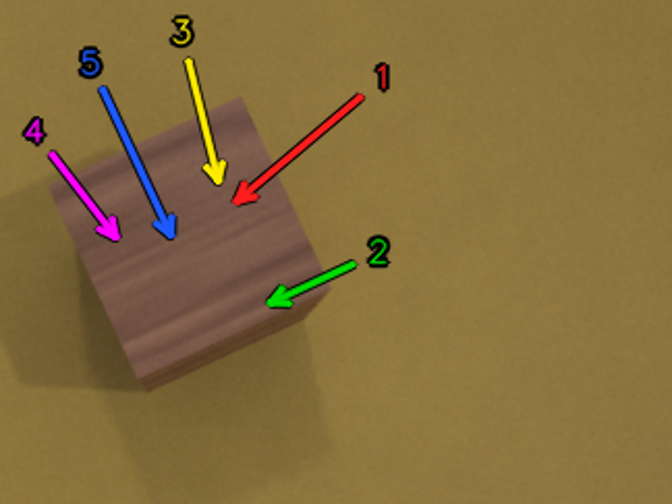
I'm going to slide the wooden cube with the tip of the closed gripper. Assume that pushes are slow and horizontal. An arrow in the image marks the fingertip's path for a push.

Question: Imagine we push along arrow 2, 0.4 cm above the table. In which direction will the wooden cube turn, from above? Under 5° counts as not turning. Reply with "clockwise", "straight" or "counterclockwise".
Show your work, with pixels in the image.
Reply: The push goes from [352, 264] to [270, 302].
In the image, it goes mostly left.
The center of mass is at [189, 260]. Projected to the push's height, it's at [189, 275].
The push's line passes below the center of mass.
Pushing left, below the center of mass, turns it clockwise.
Answer: clockwise
